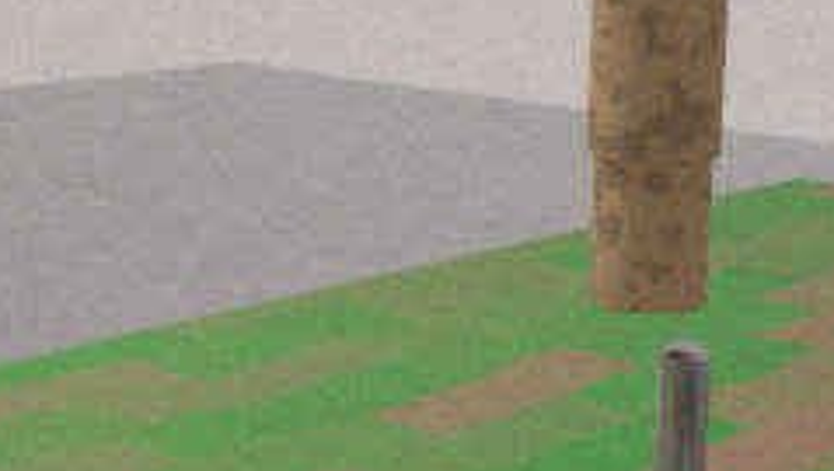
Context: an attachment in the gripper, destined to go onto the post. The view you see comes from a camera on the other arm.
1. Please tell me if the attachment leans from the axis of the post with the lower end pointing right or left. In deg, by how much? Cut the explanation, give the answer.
0°
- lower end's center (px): (647, 301)
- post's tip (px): (685, 346)
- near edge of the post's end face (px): (685, 351)
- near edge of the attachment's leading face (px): (646, 315)
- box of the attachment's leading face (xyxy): [588, 288, 706, 315]
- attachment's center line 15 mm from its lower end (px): (653, 154)
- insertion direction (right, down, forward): [-0.03, 0.98, 0.20]
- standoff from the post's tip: 5 mm
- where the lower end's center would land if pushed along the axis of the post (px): (645, 349)
